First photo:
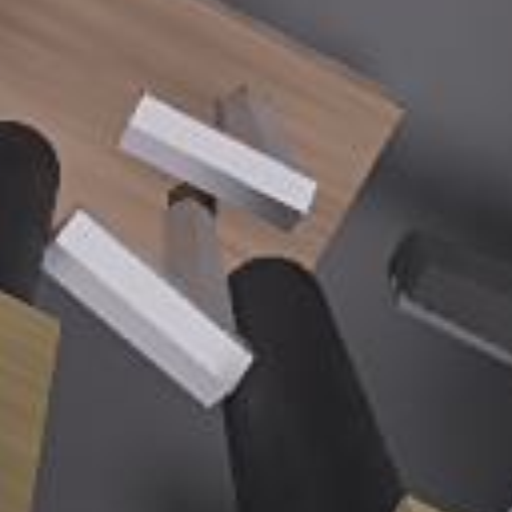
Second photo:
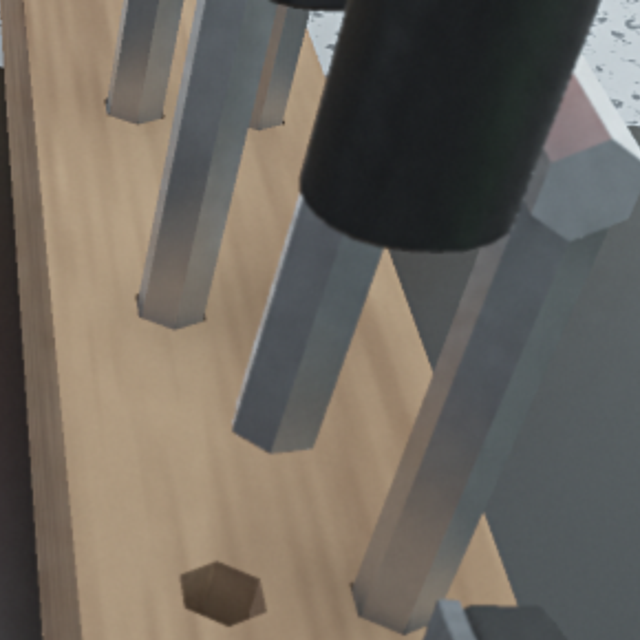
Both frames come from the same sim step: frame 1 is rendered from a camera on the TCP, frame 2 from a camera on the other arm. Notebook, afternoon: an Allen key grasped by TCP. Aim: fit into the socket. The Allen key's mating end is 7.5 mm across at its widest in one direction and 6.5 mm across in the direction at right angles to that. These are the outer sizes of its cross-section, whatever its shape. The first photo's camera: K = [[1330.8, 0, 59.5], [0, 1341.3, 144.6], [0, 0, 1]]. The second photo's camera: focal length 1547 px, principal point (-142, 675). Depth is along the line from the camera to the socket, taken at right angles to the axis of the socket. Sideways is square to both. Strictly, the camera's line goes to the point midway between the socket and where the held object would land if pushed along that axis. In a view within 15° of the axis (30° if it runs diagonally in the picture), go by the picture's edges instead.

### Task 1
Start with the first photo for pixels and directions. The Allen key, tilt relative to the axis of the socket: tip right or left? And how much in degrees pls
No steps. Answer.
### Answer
0 degrees
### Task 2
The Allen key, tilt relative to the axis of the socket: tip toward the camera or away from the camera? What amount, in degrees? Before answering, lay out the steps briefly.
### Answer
Tip at (187, 224)
50 mm back along its center line: (199, 349)
If it were straight, that would be at (205, 373)
The difference has a component of 23.8 px toward the camera
At about 9.97 px/mm, that's 23.8 / 9.97 = 2.4 mm
Its tail end leans asin(2.4 / 50) = 3° that way, so its tip points away from the camera
Answer: away, 3 degrees
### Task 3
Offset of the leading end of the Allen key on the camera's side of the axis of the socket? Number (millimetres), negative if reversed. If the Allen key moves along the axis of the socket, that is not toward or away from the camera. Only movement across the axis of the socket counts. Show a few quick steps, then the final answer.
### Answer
The first photo: tip at (187, 224), socket at (193, 204)
The second photo: tip at (272, 431), socket at (222, 593)
Let g be the gap along the axis, d the offset away from the first photo's camera, and s the offset to the right in the first photo
s ≈ -1.2 mm
In the first photo it looks 2.4 mm out along the axis: 0.27 g + 0.96 d + 0.01 s = 2.4
In the second photo it looks 13.5 mm out along the axis: 0.74 g - 0.54 d - 0.4 s = 13.5
Solving: g = 16.1 mm, d = -2.0 mm
Answer: 2.0
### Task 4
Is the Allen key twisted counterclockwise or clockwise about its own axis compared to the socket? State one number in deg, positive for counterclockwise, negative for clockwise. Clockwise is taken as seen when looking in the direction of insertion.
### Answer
-13
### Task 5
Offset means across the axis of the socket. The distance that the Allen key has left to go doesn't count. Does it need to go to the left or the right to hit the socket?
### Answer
right
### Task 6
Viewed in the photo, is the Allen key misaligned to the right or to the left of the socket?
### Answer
Left
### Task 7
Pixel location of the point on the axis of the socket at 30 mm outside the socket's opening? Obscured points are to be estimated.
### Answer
(203, 270)
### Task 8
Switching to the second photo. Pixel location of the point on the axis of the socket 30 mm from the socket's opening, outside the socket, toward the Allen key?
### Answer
(309, 297)
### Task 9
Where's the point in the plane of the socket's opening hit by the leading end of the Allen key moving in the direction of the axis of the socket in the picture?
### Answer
(229, 576)
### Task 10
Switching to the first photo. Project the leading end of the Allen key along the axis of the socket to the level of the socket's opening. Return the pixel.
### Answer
(183, 192)
